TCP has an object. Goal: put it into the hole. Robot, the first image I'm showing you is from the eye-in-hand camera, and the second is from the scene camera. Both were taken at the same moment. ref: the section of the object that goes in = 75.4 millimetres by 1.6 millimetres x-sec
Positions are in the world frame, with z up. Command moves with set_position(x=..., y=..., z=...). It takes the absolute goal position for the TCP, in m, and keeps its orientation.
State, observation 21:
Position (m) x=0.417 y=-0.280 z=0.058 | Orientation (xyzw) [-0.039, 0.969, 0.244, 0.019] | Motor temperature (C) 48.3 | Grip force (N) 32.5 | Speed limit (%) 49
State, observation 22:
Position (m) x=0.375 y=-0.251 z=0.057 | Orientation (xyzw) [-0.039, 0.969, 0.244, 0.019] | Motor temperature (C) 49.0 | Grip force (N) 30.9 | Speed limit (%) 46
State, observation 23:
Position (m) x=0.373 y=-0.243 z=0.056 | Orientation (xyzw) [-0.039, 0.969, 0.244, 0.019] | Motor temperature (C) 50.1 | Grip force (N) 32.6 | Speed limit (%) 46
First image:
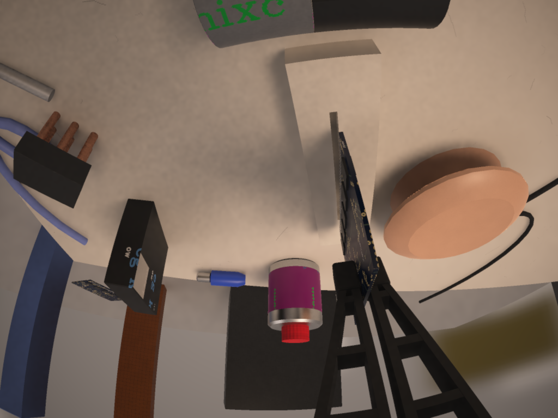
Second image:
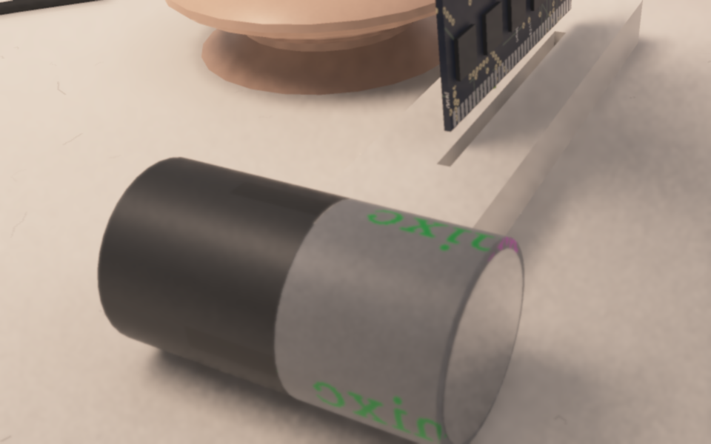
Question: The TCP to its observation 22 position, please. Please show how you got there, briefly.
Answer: Now at x=0.373 y=-0.243 z=0.056
Move by x=0.002 y=-0.008 z=0.001
x: 0.373 + 0.002 = 0.375
y: -0.243 - 0.008 = -0.251
z: 0.056 + 0.001 = 0.057
Answer: set_position(x=0.375, y=-0.251, z=0.057)

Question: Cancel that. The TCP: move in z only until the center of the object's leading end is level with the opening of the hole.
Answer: set_position(x=0.373, y=-0.243, z=0.052)

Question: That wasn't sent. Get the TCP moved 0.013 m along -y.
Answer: set_position(x=0.373, y=-0.256, z=0.056)
